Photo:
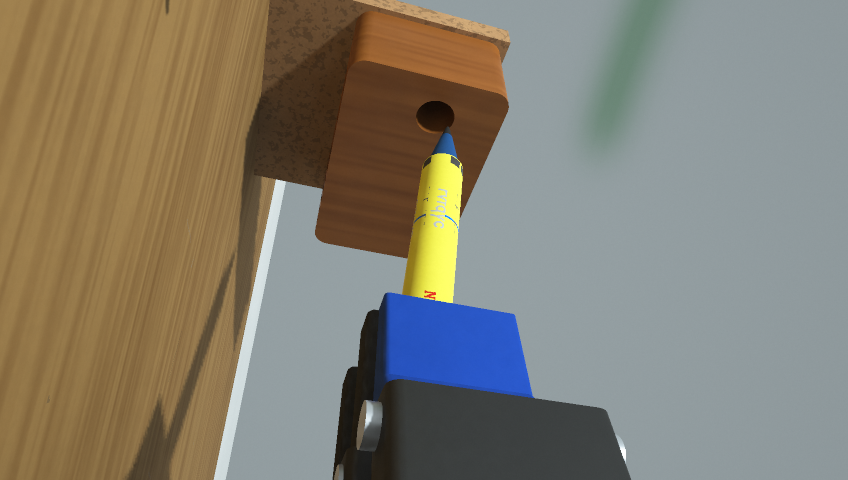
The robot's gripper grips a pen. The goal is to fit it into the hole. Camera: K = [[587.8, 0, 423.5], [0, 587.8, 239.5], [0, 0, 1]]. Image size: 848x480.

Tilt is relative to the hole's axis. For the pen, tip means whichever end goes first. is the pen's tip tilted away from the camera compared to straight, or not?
yes
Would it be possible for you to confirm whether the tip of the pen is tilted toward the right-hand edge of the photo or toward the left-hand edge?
It is tilted toward the right-hand edge.
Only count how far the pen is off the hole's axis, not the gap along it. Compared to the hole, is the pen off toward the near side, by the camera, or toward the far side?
Toward the near side, 1 mm.
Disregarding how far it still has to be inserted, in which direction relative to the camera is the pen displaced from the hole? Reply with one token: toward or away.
toward
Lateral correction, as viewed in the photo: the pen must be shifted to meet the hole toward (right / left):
Left
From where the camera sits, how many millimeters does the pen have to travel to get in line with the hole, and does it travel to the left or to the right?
3 mm, to the left
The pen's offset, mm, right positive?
3 mm
